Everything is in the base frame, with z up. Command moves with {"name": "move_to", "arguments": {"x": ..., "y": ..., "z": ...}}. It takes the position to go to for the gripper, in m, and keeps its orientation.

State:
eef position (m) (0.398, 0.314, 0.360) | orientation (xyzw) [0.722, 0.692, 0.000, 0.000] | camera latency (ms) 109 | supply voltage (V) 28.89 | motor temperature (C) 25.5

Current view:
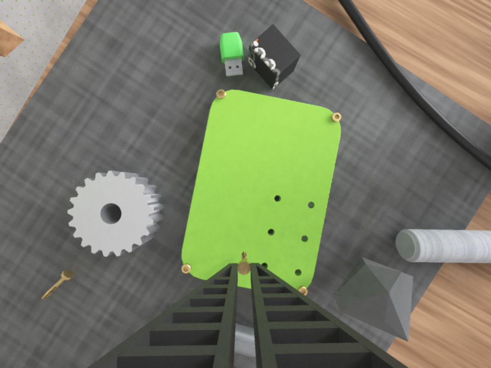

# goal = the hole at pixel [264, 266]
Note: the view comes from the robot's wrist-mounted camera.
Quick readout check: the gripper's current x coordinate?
0.398 m
